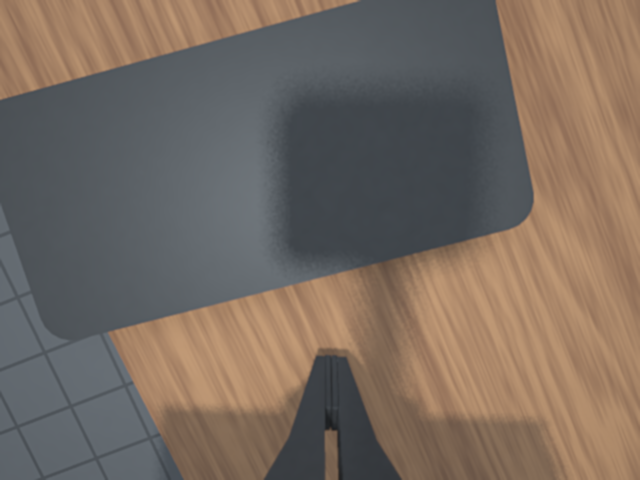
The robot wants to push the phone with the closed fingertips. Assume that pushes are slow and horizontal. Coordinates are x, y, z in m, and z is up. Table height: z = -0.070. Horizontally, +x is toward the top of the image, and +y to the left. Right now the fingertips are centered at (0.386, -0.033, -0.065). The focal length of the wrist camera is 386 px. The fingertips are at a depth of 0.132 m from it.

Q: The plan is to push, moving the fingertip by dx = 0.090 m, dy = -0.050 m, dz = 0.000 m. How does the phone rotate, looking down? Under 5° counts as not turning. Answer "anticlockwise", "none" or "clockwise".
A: anticlockwise

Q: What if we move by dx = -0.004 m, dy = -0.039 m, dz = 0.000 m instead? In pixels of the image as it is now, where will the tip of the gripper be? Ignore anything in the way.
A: (444, 377)

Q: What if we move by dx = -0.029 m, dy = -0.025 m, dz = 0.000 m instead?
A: (401, 443)

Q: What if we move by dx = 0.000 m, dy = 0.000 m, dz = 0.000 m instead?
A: (330, 365)

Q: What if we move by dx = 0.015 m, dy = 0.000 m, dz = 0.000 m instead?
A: (330, 322)
